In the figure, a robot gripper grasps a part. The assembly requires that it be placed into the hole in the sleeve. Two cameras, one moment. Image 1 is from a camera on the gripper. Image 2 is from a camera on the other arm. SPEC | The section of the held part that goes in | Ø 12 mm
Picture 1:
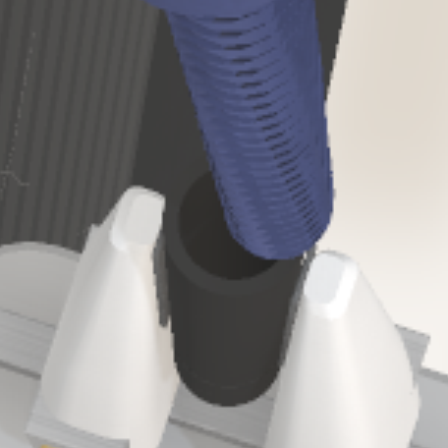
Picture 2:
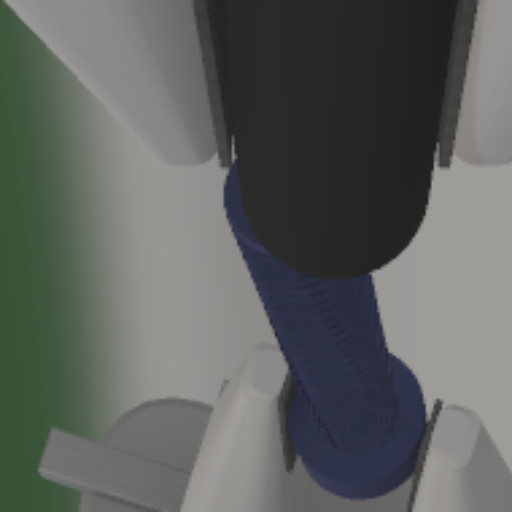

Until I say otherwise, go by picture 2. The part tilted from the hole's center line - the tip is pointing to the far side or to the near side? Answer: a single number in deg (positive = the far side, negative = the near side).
1
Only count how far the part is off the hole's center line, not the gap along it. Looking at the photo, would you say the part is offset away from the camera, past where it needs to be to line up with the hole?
Yes
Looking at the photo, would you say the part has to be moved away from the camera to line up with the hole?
No
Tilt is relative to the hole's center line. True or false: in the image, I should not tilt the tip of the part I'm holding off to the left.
True
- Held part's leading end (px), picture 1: [280, 208]
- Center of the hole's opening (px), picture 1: [235, 222]
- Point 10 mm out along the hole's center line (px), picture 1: [237, 185]
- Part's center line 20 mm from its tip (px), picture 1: [263, 120]
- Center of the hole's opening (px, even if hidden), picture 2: [335, 185]
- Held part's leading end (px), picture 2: [285, 188]
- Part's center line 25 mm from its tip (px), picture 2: [325, 316]
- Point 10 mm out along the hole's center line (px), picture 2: [335, 242]
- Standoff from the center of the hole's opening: 0.0035 m
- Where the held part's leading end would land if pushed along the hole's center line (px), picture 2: [283, 166]
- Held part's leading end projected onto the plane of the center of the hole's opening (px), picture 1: [278, 221]
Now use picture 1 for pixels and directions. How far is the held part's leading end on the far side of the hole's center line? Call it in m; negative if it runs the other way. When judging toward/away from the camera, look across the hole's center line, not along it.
0.0005
